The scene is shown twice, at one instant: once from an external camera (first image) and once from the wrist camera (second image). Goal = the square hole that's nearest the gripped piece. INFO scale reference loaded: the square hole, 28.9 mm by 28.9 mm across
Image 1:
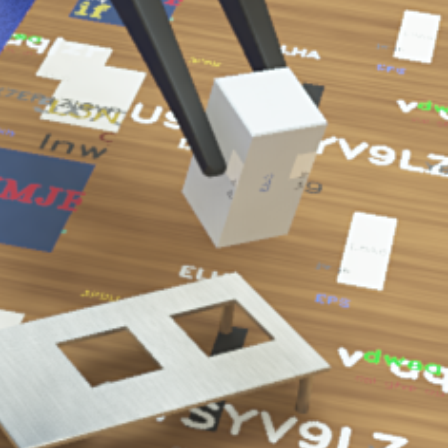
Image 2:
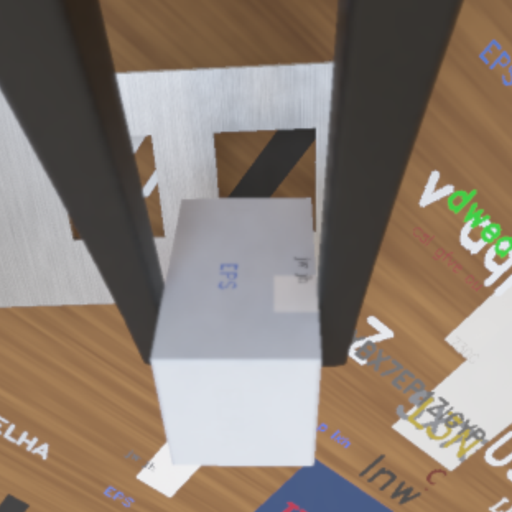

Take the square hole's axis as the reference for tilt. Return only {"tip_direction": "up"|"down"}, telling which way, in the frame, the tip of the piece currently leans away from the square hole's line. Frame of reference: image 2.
{"tip_direction": "up"}
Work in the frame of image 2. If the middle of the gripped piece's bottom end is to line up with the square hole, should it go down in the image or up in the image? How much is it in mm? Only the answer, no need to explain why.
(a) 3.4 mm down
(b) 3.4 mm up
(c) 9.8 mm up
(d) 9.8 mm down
b
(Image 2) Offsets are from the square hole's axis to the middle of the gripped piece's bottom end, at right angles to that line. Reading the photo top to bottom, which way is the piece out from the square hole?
Toward the bottom
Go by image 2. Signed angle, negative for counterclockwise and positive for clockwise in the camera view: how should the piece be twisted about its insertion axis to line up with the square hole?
-2°
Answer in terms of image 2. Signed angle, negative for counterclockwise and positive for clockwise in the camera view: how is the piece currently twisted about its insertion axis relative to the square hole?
2°
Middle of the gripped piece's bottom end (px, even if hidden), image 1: [234, 214]
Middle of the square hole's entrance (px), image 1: [222, 327]
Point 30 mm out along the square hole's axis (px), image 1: [230, 258]
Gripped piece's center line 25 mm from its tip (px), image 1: [251, 161]
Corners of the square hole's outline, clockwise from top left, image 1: [168, 315], [235, 298], [276, 339], [207, 357]
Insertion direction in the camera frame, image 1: [-0.08, 0.78, 0.62]
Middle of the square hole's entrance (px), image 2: [266, 184]
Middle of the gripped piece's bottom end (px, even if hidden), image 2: [248, 253]
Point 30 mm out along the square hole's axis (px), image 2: [263, 213]
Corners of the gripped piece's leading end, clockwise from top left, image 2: [185, 200], [307, 199], [304, 299], [197, 299]
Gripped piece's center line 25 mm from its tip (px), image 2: [244, 322]
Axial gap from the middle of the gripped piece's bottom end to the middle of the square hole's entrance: 50.6 mm
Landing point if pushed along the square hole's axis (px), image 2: [256, 196]
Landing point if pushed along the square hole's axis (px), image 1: [219, 334]
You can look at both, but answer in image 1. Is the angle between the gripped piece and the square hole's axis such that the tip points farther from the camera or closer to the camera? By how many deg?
12° farther
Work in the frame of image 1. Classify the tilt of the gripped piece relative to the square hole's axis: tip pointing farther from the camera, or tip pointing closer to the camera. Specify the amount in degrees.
12° farther
